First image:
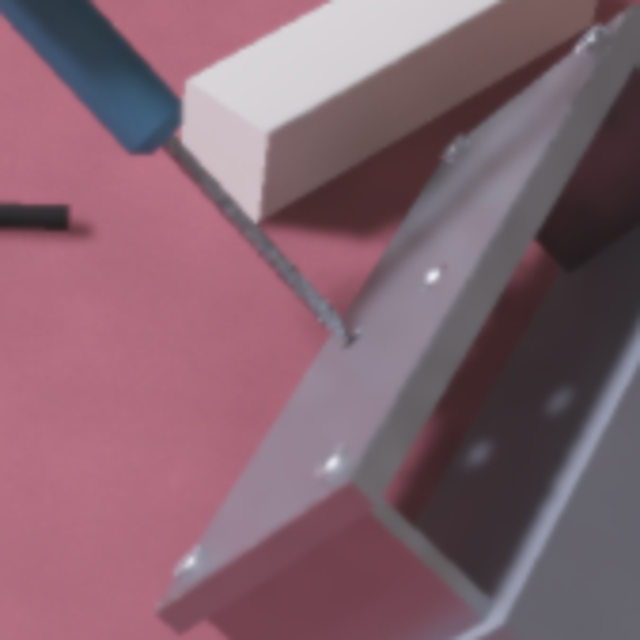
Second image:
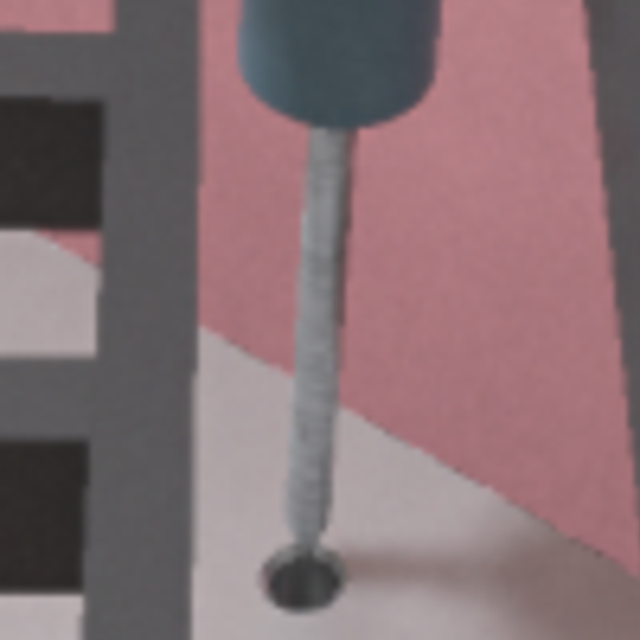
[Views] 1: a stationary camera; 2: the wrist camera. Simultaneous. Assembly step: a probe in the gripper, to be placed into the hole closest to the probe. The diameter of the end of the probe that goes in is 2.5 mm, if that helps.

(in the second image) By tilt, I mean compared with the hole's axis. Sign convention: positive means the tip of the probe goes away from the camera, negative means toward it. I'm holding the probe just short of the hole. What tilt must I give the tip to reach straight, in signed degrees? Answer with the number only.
-4
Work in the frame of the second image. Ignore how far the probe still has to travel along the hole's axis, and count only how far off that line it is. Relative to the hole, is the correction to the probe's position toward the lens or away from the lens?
Toward the lens
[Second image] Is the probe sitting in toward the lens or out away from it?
out
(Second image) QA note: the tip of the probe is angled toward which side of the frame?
Left
